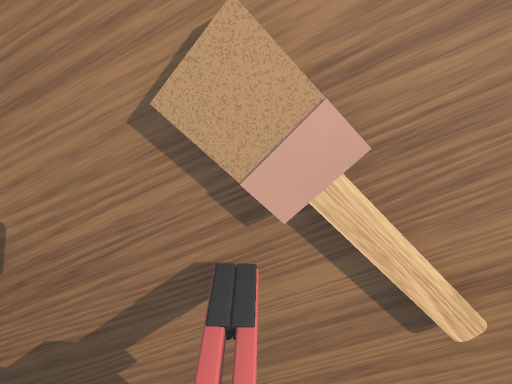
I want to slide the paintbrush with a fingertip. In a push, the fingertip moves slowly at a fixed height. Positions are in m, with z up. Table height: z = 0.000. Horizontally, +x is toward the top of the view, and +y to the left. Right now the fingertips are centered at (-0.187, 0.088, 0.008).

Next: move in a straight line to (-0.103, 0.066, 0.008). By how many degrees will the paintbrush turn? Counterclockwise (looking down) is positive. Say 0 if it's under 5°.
-25

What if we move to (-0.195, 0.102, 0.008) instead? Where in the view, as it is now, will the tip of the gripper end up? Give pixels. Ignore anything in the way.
(210, 284)
